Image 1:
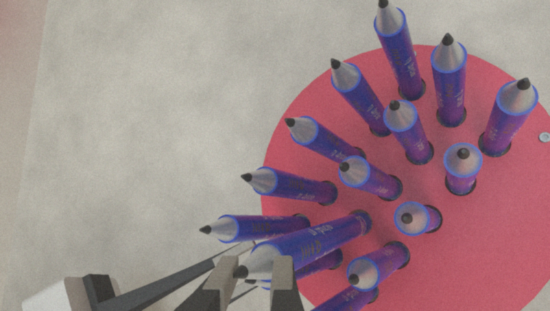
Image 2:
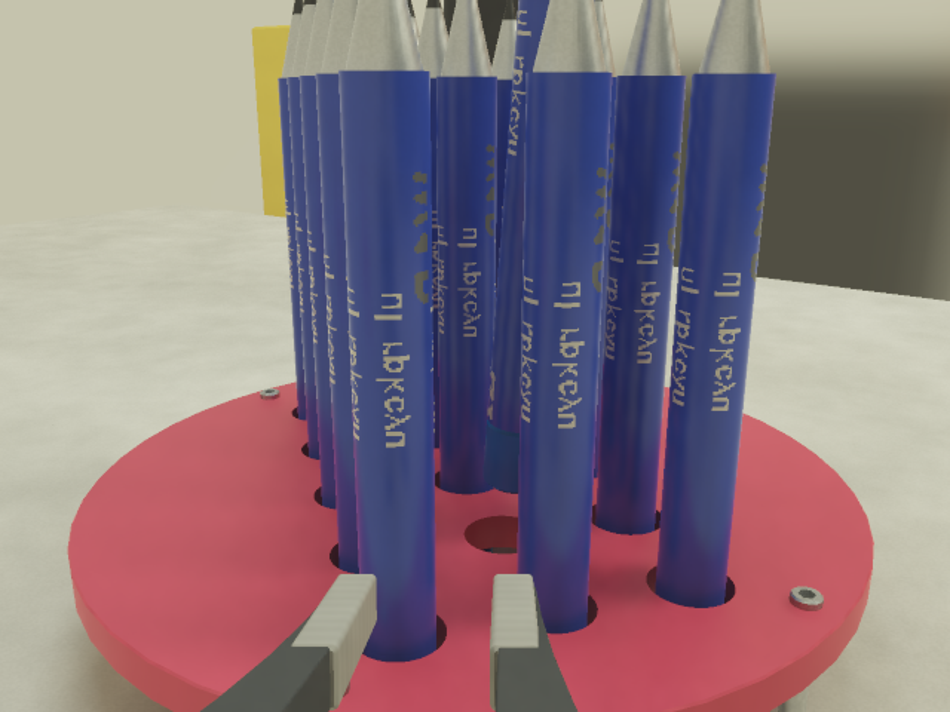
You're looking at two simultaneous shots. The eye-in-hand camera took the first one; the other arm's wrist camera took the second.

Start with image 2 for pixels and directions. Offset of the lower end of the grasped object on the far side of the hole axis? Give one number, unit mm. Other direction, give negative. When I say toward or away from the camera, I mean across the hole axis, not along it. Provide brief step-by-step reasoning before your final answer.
Image 2: leading end at (513, 480), hole at (503, 534)
Image 1: leading end at (360, 223), hole at (359, 222)
Let g be the gap along the axis, d the offset away from image 2's camera, and s the offset to the right in image 2
s ≈ 1.9 mm
In image 2 it looks 11.4 mm out along the axis: 0.88 g + 0.48 d = 11.4
In image 1 it looks -1.0 mm out along the axis: 0.21 g - 0.87 d - 0.45 s = -1.0
Solving: g = 11.4 mm, d = 2.9 mm
=> 2.9

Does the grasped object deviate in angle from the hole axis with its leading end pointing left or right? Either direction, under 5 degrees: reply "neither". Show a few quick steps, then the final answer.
Leading end at (513, 480)
10 mm back along its center line: (516, 439)
If it were straight, that would be at (513, 438)
The difference has a component of 3.0 px right
At about 4.68 px/mm, that's 3.0 / 4.68 = 0.6 mm
Its rear end leans asin(0.6 / 10) = 3° that way, so its leading end points left
=> neither

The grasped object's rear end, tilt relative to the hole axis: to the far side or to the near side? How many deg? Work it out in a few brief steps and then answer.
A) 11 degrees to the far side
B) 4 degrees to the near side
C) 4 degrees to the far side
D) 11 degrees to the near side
Leading end at (513, 480)
10 mm back along its center line: (516, 439)
If it were straight, that would be at (513, 438)
The difference has a component of 1.3 px to the near side
At about 1.79 px/mm, that's 1.3 / 1.79 = 0.7 mm
Its rear end leans asin(0.7 / 10) = 4° that way, so its leading end points to the far side
=> B

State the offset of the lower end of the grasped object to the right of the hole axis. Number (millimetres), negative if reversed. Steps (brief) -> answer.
Leading end at (513, 480), hole at (503, 534)
Gap along the axis ≈ 11.4 mm
Pushed straight in, it lands at (512, 527)
Its miss has a component of 8.8 px right
Scale that way ≈ 4.55 px/mm
Offset = 8.8 / 4.55 = 1.9 mm
=> 1.9
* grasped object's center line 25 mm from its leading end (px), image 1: (350, 227)
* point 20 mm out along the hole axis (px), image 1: (351, 222)
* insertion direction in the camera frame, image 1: [0.41, 0.14, 0.90]
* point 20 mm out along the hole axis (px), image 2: (504, 449)
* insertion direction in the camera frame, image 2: [0.00, 0.96, 0.29]
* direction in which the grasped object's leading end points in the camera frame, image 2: [-0.06, 0.93, 0.36]
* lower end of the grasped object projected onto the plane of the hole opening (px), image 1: (364, 223)
